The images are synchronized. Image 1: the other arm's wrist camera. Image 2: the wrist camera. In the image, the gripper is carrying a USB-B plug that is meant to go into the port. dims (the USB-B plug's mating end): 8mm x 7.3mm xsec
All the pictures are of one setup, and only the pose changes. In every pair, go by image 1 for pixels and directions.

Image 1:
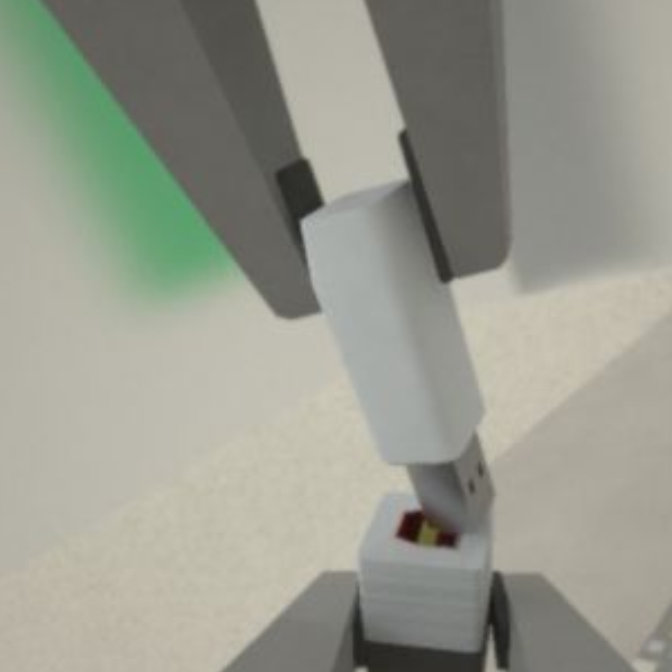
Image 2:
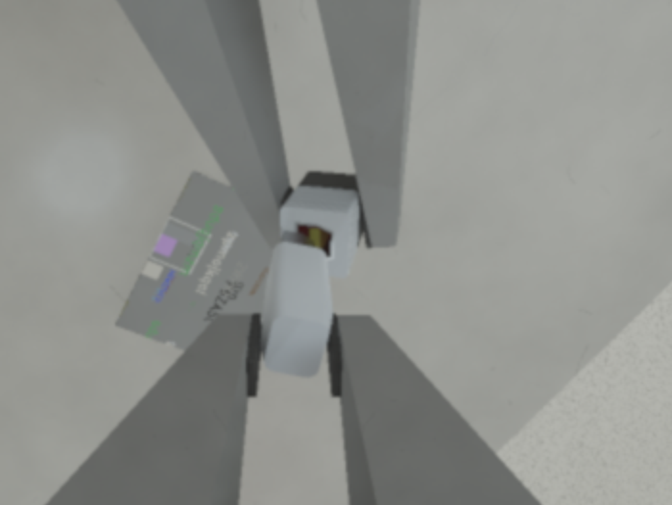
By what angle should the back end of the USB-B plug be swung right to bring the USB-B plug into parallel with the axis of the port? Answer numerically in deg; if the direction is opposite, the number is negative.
+16
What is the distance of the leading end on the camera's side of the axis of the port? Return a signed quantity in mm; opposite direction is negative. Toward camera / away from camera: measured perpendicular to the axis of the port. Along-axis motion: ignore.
-1
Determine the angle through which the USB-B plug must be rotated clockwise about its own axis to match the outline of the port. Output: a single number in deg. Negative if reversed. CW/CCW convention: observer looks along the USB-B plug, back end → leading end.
-12
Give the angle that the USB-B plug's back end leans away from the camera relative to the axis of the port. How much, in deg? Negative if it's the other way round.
-3
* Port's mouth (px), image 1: (429, 526)
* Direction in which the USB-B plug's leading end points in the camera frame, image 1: [0.29, 0.83, 0.48]
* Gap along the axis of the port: 1 mm

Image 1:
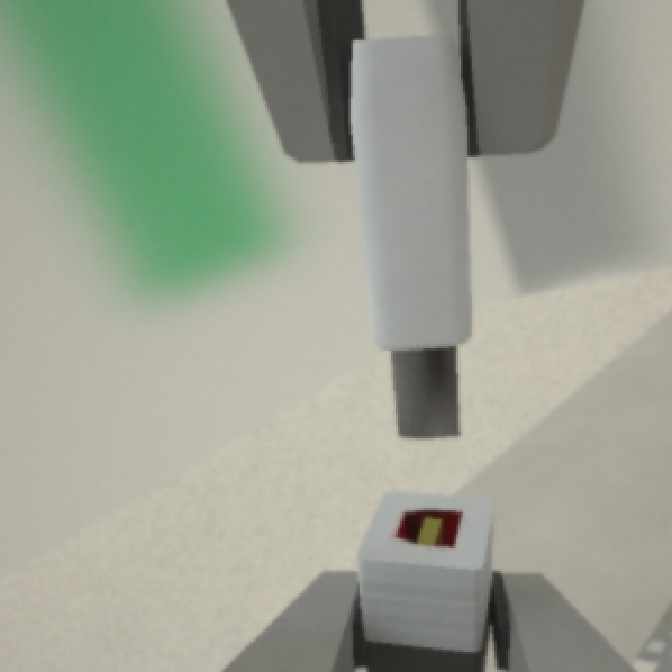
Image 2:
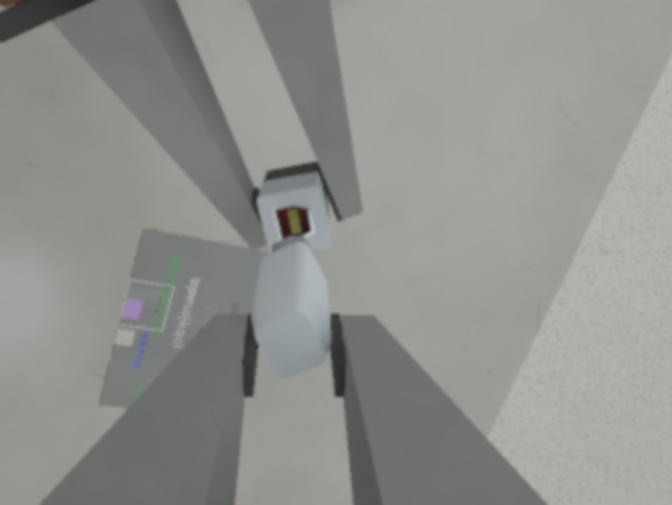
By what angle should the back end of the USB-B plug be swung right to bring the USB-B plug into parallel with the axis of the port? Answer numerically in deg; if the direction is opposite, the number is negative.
+2
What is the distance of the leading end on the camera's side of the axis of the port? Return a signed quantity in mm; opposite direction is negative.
-2
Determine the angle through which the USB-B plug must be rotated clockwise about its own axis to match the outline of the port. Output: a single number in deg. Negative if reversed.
+15
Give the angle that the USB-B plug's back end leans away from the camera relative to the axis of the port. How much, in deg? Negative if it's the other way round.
-1
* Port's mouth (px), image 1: (429, 526)
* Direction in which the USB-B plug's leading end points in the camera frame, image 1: [0.06, 0.87, 0.49]
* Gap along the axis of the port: 14 mm

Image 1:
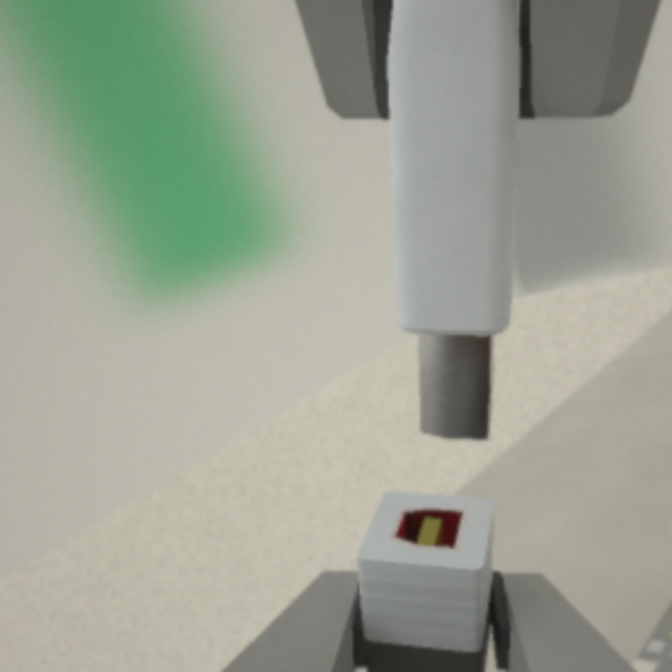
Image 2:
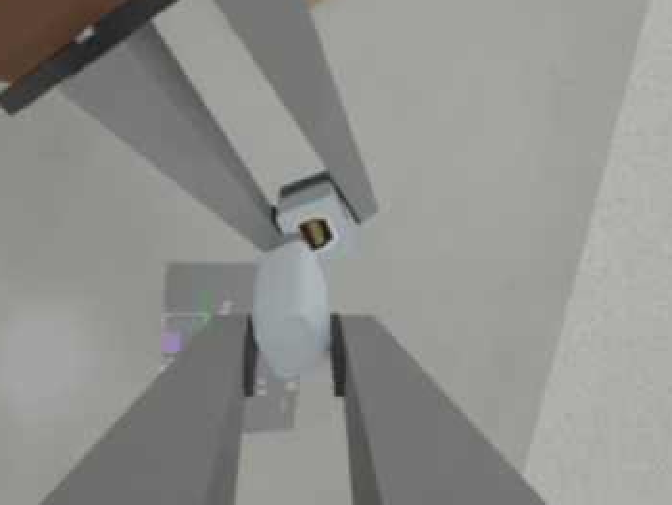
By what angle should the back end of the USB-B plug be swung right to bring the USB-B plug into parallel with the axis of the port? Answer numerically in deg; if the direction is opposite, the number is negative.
0
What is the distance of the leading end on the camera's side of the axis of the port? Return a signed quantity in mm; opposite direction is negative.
+6
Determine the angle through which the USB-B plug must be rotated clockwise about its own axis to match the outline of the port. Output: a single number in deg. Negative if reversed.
+2
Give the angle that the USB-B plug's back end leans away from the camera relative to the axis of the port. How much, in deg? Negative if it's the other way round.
0
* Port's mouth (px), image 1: (429, 526)
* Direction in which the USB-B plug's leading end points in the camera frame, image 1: [0.02, 0.88, 0.47]
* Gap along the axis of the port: 17 mm

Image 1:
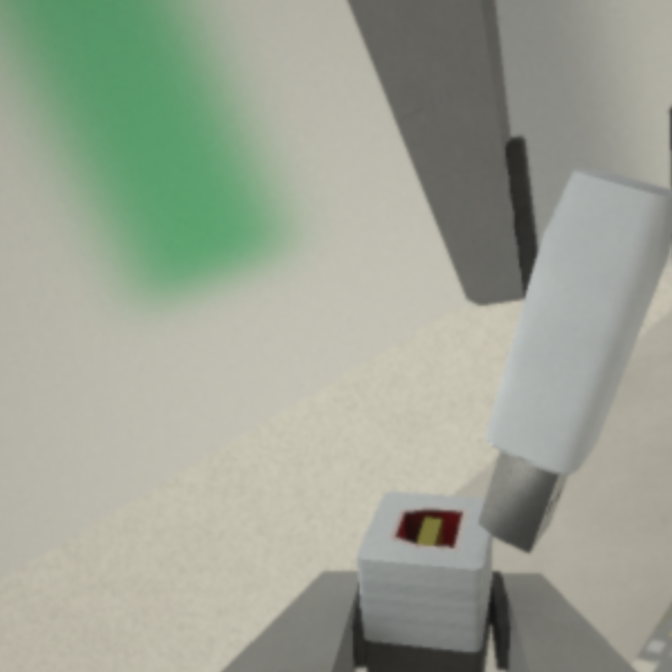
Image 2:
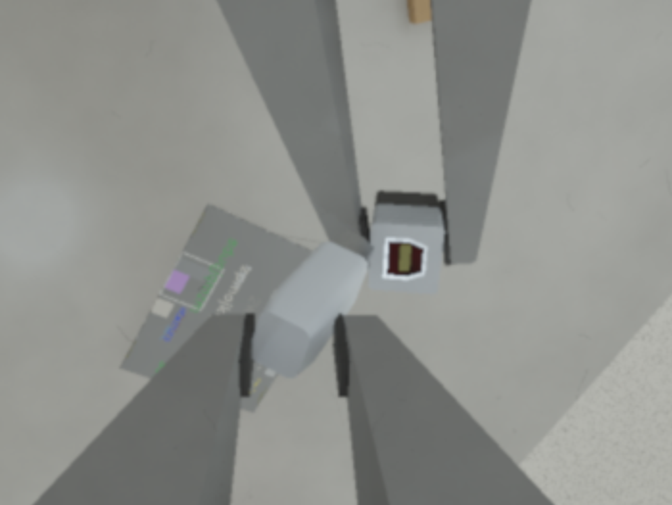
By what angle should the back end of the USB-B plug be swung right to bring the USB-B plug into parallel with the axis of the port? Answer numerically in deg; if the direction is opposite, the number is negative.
-13
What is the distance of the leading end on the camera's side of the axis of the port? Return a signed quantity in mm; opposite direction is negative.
+3
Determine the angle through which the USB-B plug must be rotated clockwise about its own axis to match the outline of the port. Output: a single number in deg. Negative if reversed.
-17
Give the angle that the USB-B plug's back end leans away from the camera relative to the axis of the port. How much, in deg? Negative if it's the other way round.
-1
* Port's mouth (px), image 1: (429, 526)
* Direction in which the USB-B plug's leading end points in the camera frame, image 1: [-0.21, 0.85, 0.49]
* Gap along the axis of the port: 2 mm
